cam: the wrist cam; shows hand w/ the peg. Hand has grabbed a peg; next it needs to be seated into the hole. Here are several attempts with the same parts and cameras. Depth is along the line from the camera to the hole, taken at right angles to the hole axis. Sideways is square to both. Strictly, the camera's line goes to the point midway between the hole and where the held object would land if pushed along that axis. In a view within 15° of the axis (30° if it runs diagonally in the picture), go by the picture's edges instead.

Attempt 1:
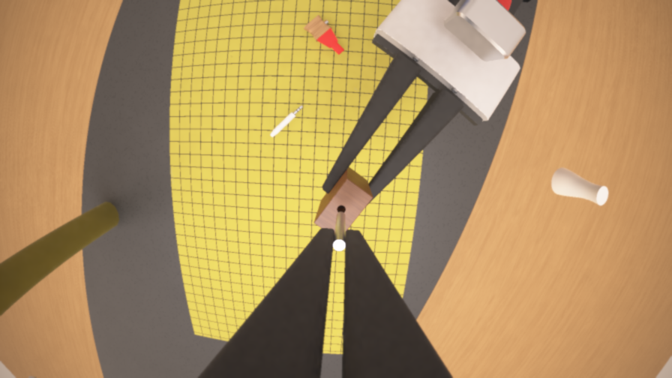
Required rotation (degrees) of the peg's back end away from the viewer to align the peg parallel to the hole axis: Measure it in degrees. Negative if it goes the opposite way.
0
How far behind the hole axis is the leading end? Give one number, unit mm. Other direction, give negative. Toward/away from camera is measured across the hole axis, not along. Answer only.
0
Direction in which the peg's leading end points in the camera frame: [0.02, -0.20, 0.98]

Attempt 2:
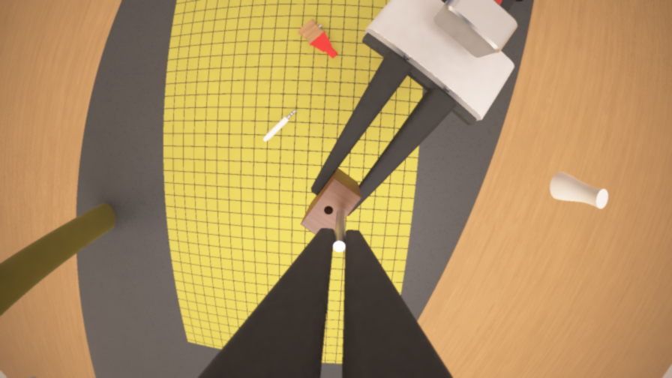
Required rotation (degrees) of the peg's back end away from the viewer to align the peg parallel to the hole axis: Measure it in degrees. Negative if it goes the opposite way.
-5
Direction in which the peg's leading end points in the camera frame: [0.02, -0.25, 0.97]

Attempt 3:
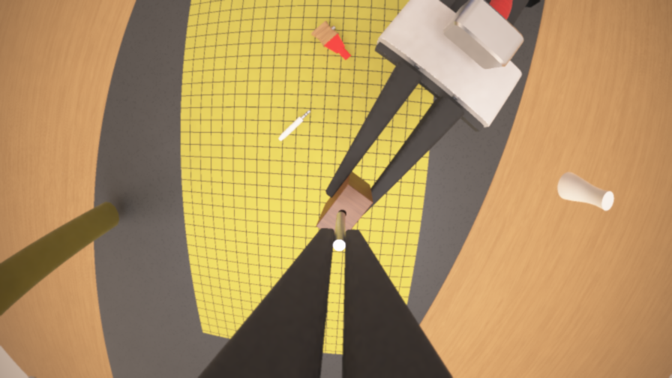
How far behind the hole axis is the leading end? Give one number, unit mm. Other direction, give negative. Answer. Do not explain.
-4
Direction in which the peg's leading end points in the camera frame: [0.02, -0.20, 0.98]

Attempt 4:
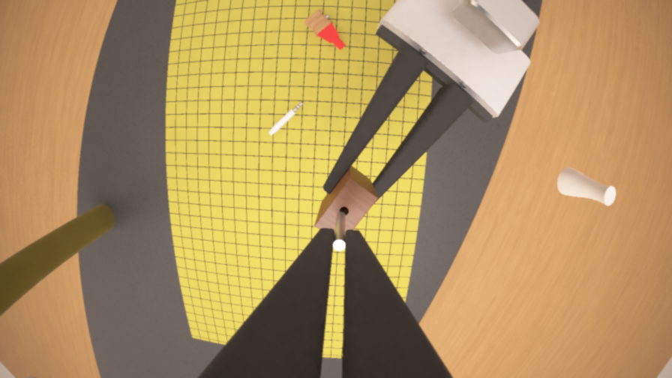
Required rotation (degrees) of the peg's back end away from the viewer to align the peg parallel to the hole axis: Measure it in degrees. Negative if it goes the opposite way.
0
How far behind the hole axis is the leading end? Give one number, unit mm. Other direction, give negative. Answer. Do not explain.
3
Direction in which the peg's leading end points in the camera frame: [0.02, -0.20, 0.98]

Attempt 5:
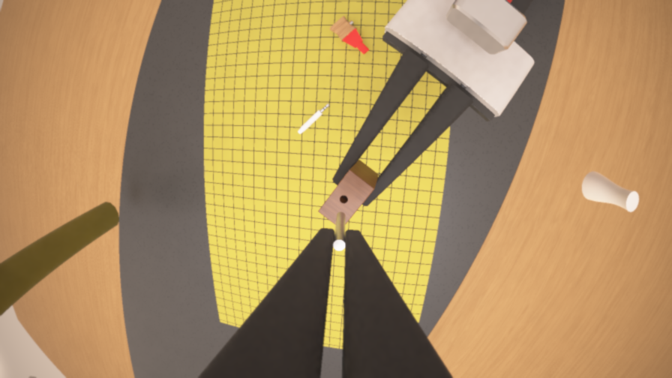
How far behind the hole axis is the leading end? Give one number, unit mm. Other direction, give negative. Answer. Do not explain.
3
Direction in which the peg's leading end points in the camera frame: [0.02, -0.20, 0.98]
